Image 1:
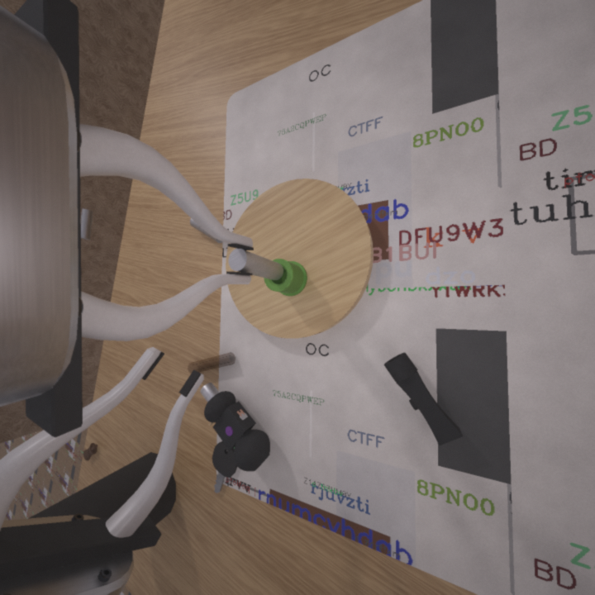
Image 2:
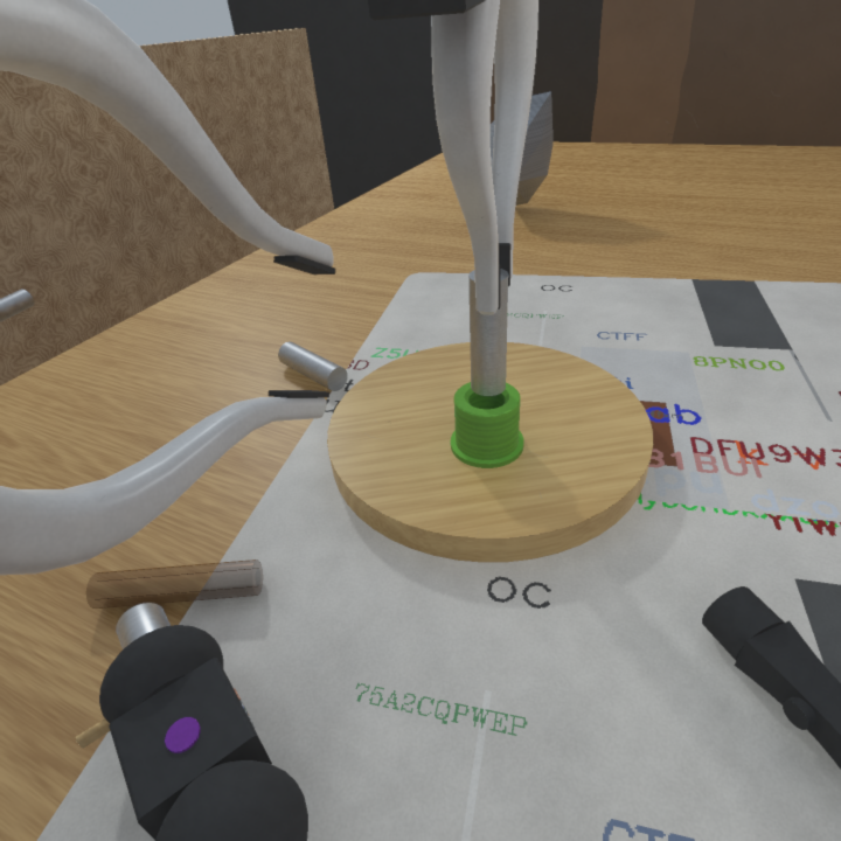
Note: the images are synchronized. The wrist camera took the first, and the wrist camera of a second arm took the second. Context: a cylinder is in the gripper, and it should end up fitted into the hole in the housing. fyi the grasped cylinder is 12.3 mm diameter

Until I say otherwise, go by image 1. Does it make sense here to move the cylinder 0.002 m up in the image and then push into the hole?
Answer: Not yet. That move goes the wrong way. Shift the cylinder 0.002 m down in the image. Then slide it straight in.
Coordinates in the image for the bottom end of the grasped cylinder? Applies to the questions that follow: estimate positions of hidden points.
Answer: (275, 271)
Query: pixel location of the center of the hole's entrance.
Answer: (277, 274)
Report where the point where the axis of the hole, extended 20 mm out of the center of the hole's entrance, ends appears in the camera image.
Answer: (261, 270)
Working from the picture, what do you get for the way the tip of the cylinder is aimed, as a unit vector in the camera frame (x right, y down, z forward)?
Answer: [0.44, 0.05, 0.90]
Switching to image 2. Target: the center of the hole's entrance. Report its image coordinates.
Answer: (486, 396)
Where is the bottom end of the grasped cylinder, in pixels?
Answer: (488, 386)
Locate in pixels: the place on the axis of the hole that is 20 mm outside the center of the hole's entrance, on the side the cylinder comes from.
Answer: (486, 346)
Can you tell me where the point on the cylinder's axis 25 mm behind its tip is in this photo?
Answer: (488, 322)
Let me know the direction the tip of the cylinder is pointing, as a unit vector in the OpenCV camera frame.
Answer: [0.07, 0.80, 0.59]
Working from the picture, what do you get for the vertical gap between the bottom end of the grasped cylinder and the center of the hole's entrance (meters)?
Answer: 0.003 m
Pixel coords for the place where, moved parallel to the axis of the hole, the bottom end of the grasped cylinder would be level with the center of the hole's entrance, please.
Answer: (488, 393)
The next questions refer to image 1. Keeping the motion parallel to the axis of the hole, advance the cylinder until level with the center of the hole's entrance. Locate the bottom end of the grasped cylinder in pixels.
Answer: (277, 272)
